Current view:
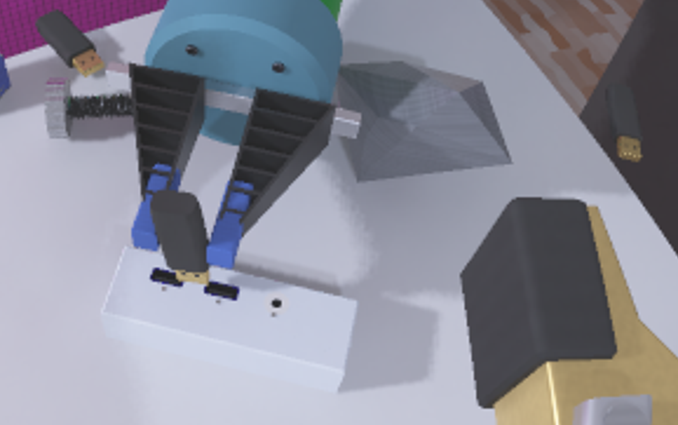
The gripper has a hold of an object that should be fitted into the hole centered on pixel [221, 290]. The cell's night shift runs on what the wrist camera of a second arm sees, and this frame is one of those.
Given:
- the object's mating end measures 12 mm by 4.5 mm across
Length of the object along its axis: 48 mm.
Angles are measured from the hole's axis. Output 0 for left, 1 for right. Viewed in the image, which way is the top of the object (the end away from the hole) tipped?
0

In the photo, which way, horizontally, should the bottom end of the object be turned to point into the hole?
Left

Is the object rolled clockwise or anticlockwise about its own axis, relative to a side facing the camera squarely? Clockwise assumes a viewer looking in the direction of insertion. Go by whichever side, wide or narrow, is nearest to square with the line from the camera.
Clockwise

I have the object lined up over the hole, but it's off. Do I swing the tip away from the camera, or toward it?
Away from the camera.

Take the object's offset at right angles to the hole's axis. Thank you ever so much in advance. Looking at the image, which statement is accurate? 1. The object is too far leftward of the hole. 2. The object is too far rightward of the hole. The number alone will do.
1

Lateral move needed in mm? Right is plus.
10.9 mm
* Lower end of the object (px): (194, 277)
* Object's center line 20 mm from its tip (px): (186, 249)
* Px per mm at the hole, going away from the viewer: 2.2
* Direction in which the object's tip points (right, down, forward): [0.12, 0.46, 0.88]
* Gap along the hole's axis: 11.6 mm
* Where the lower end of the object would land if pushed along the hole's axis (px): (194, 291)
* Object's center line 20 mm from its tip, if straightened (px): (193, 251)
